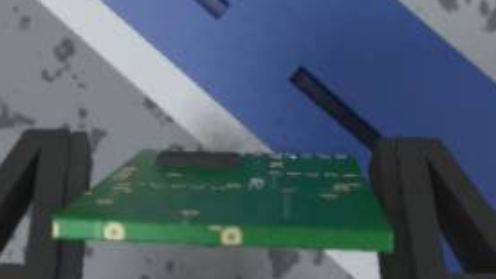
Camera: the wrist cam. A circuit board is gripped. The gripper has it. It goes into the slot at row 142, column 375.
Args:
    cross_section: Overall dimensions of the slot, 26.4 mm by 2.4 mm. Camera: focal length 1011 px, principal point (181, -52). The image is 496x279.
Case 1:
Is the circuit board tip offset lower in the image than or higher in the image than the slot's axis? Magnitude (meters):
0.0018 m lower

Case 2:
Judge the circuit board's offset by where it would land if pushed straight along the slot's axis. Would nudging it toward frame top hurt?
No

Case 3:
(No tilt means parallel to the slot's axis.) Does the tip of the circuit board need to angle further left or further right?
Further left

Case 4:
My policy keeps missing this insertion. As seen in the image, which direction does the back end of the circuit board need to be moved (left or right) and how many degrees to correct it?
Right, 6.1 degrees

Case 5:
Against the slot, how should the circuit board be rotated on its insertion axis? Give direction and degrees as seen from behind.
Clockwise 39.8°

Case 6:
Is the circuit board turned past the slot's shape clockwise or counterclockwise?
counterclockwise

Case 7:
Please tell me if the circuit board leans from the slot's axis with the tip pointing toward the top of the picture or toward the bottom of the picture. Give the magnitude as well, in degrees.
2.1° up

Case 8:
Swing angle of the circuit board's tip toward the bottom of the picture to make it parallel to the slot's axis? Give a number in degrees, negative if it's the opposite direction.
2.1
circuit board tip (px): (247, 158)
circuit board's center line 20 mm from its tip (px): (239, 181)
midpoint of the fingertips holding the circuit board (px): (231, 147)
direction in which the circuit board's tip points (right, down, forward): [0.11, 0.09, 0.99]

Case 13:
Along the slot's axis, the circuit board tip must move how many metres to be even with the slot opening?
Hard to tell from nearly end-on: probably 0.0000 to 0.0130 m. A look from the side would help.
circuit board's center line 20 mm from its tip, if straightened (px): (259, 174)
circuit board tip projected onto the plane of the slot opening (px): (246, 156)
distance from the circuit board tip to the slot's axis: 0.0162 m
